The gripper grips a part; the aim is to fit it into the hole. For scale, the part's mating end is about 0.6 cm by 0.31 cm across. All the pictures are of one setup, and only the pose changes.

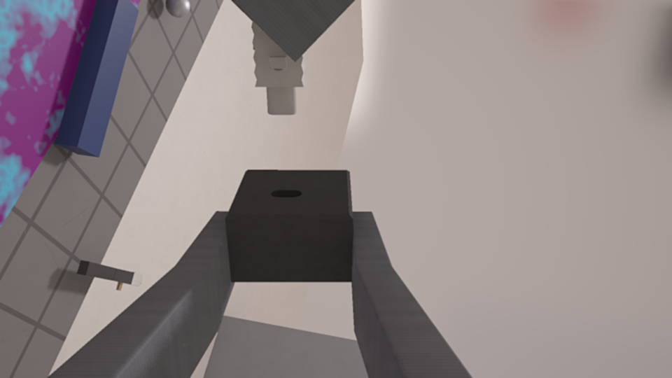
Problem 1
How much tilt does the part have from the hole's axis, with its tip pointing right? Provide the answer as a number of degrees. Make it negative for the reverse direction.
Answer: 0
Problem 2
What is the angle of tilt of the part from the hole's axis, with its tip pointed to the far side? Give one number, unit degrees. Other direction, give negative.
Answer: 0
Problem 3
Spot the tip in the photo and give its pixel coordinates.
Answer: (282, 113)
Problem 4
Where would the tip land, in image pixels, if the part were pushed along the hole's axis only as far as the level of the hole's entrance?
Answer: (285, 193)

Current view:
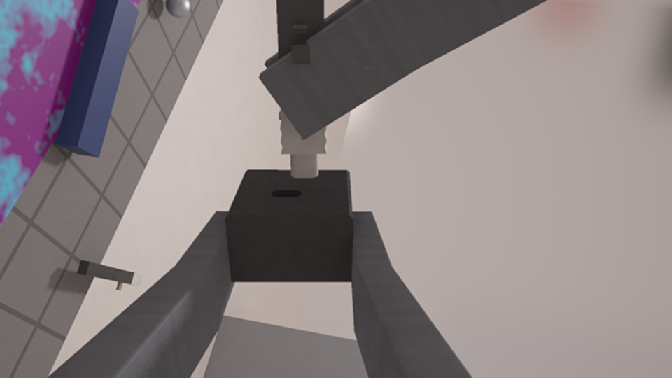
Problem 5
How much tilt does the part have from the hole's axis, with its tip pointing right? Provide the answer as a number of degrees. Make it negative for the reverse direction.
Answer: 0
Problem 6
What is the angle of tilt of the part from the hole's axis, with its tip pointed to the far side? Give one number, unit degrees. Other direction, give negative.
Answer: 0
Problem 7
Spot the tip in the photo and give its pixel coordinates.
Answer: (304, 175)
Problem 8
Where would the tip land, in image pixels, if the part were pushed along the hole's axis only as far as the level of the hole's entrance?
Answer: (305, 191)

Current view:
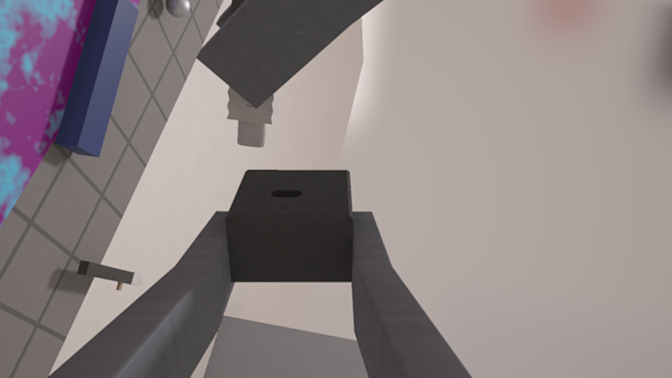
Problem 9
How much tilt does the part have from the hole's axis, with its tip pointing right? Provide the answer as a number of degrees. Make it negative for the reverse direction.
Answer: -6
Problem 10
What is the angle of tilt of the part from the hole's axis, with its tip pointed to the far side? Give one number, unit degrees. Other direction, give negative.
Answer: +1
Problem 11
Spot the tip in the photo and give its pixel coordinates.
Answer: (251, 144)
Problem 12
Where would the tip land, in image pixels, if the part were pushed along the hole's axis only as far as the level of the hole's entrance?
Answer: (254, 187)

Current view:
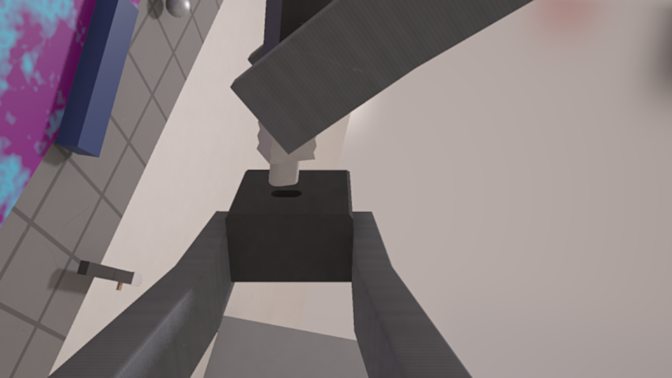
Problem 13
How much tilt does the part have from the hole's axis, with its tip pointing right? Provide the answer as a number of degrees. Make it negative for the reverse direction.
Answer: -6
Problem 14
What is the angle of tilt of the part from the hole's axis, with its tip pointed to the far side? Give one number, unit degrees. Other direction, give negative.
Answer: +5
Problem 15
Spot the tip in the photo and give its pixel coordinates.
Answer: (283, 181)
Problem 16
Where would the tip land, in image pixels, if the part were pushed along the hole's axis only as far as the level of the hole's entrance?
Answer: (284, 209)

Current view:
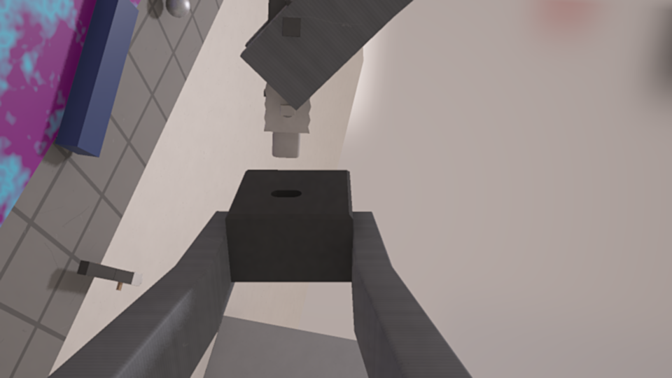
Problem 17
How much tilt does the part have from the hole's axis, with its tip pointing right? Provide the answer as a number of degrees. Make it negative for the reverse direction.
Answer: -4
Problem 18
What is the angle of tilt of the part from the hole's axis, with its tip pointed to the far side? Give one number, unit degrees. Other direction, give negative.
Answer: -3
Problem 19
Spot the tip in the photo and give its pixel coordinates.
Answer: (285, 155)
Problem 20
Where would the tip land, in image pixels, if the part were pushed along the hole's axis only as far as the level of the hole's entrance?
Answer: (287, 189)

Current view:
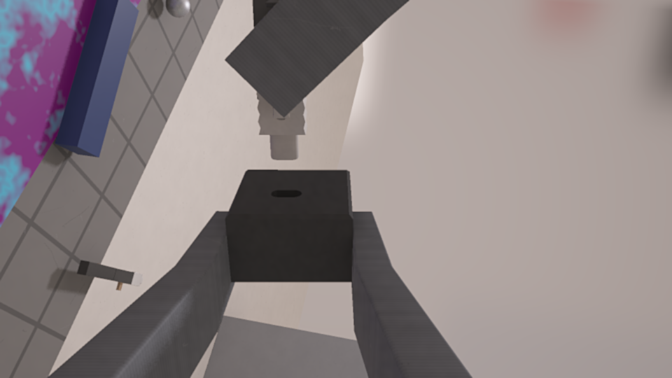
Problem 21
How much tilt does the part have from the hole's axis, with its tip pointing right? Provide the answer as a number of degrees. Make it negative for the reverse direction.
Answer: 0
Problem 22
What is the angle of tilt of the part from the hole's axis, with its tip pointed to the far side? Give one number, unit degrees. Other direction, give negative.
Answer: 0
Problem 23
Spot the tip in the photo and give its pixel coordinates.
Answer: (284, 157)
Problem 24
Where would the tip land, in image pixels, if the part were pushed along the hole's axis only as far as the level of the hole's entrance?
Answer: (286, 193)
